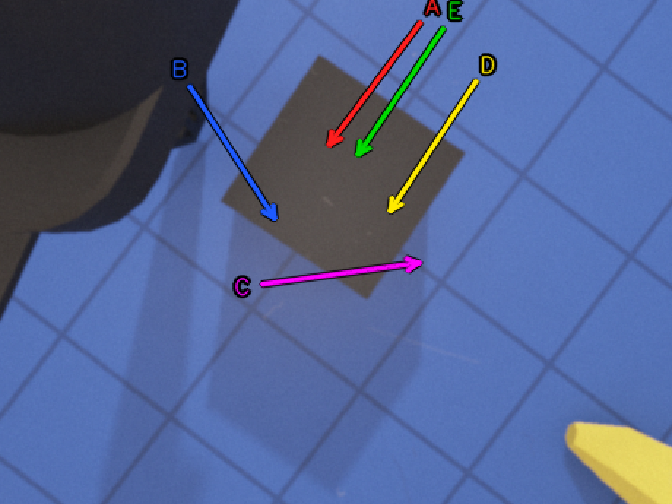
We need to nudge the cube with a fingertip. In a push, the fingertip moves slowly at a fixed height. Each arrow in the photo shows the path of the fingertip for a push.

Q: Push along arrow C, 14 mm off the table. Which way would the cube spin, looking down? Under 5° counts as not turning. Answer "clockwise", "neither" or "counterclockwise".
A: counterclockwise

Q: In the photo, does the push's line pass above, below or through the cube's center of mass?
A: Below it

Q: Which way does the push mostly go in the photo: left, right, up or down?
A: right
